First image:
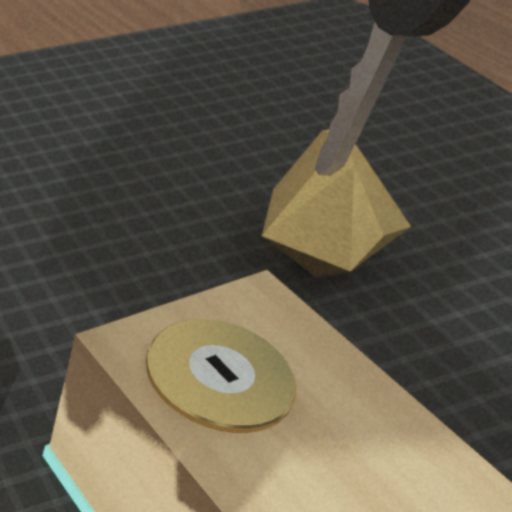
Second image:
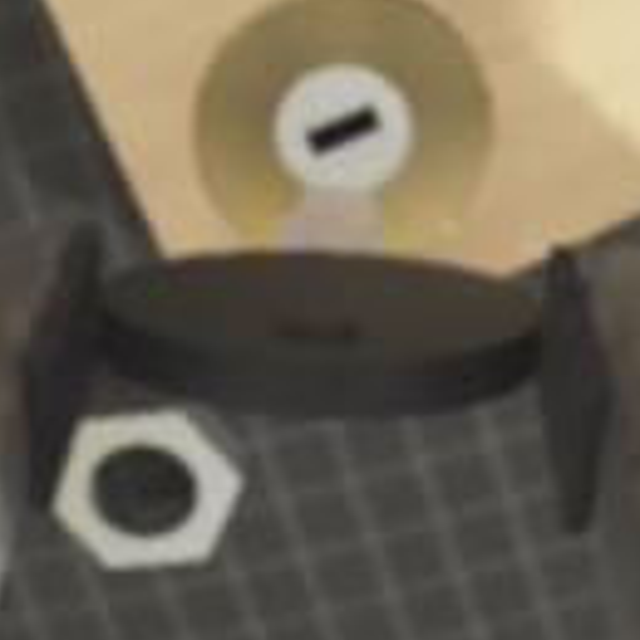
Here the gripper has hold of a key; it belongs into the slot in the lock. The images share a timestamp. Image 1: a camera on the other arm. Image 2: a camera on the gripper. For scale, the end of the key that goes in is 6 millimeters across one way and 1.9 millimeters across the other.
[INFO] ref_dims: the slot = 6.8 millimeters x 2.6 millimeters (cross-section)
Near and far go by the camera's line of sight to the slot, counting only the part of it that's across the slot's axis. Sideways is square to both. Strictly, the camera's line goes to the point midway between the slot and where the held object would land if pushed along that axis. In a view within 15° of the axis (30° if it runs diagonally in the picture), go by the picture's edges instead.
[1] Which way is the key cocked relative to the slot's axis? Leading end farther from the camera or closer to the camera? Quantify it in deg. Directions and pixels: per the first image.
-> 0 degrees

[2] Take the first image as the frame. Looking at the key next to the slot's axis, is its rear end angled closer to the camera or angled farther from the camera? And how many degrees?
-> 0 degrees

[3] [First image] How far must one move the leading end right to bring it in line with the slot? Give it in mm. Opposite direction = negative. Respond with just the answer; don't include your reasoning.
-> -2

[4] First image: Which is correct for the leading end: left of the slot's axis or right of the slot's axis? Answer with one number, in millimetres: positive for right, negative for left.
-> 2

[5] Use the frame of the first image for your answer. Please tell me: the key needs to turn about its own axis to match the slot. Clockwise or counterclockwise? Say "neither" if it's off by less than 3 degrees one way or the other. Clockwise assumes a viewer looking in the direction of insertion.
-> counterclockwise

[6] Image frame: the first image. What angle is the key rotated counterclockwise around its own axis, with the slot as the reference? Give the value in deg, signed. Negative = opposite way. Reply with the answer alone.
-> -27

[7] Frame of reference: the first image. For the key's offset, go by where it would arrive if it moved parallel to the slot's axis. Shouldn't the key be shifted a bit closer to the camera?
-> Yes

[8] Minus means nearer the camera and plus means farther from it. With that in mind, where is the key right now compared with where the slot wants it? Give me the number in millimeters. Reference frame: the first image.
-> +2 mm

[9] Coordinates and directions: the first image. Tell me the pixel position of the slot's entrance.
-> (221, 368)

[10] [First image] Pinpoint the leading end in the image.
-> (322, 172)

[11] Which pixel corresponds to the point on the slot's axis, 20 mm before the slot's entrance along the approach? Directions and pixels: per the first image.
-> (257, 288)

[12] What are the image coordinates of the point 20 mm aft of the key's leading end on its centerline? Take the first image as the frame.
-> (384, 39)

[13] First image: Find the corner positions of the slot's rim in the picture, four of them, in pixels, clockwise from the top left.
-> (204, 358), (215, 354), (239, 379), (228, 383)

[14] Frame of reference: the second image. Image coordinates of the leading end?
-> (328, 198)

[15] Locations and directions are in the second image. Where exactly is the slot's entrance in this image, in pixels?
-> (343, 130)

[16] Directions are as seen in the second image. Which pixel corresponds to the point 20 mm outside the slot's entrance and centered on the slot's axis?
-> (342, 172)

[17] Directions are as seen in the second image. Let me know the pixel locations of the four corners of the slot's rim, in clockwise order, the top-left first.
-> (302, 132), (371, 102), (383, 128), (314, 158)

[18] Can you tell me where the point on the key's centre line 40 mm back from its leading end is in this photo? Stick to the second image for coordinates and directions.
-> (317, 369)

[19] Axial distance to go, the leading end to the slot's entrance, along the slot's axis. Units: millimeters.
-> 42 mm

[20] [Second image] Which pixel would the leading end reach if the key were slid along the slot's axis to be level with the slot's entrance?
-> (332, 103)

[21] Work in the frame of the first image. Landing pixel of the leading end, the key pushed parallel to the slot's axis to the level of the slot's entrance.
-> (233, 365)

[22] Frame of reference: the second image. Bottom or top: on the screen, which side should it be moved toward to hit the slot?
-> bottom

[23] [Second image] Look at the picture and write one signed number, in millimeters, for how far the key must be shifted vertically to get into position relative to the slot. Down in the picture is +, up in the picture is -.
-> +3 mm
